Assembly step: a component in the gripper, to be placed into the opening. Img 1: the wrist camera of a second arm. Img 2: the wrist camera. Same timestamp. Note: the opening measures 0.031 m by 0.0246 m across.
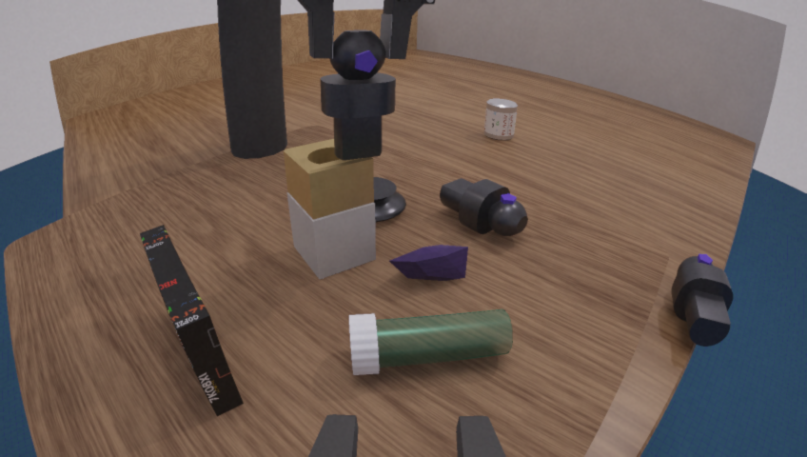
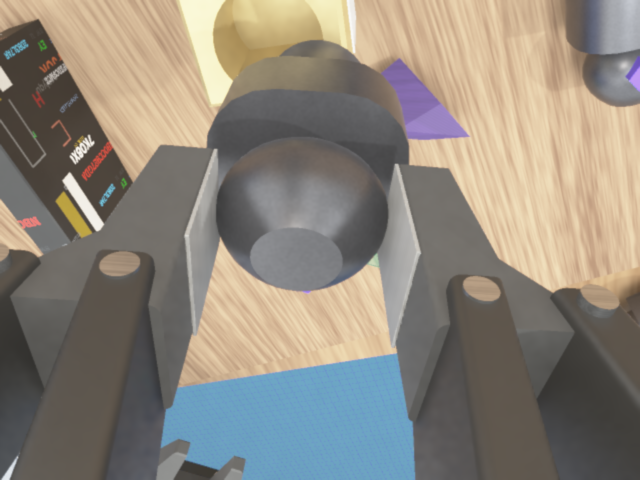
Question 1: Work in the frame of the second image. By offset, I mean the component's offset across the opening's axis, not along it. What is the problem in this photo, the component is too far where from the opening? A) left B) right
B
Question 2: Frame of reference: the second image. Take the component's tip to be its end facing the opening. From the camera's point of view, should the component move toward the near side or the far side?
Toward the near side.
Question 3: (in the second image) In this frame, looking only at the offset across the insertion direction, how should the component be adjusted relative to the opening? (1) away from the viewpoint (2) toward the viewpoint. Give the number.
2
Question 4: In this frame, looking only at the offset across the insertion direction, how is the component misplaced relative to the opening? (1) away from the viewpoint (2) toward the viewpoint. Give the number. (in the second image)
1
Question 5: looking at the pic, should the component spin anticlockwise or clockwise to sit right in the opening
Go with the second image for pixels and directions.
anticlockwise
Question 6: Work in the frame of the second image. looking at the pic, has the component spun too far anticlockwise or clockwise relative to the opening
clockwise
